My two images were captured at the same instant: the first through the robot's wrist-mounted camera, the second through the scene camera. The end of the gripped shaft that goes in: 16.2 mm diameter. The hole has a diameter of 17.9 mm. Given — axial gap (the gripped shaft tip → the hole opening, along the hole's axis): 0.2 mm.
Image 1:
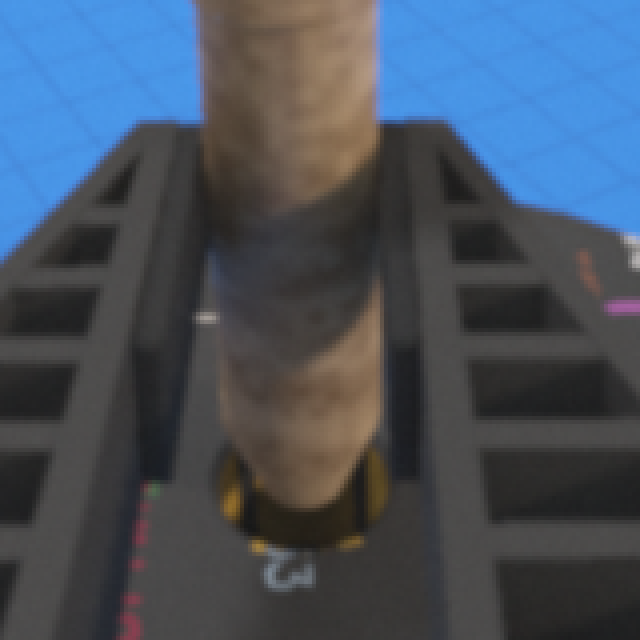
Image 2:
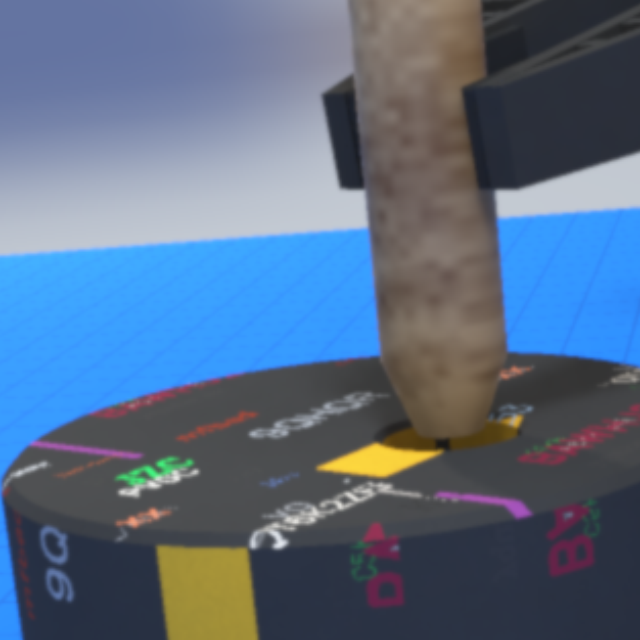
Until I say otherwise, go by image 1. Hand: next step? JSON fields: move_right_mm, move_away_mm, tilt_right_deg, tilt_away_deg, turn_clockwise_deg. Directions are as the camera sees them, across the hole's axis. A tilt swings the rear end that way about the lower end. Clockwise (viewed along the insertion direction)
{"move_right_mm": 0.0, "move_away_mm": 0.0, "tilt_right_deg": 0, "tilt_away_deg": 0, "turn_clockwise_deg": 0}
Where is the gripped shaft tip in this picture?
[303, 476]
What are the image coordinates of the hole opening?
[303, 477]
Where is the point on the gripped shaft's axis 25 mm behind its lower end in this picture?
[296, 292]
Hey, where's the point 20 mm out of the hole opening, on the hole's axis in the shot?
[297, 332]
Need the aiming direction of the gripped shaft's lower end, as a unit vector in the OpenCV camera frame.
[0.02, 0.88, 0.48]
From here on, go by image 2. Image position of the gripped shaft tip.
[450, 429]
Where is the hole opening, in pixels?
[450, 430]
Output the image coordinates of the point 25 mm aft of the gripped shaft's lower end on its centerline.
[434, 236]
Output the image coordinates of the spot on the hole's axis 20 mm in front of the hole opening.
[437, 277]
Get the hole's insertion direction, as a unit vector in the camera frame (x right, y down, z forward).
[0.11, 0.97, 0.23]
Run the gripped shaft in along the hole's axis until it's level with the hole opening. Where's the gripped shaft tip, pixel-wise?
[450, 430]
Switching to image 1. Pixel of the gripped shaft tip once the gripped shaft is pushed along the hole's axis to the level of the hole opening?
[303, 477]
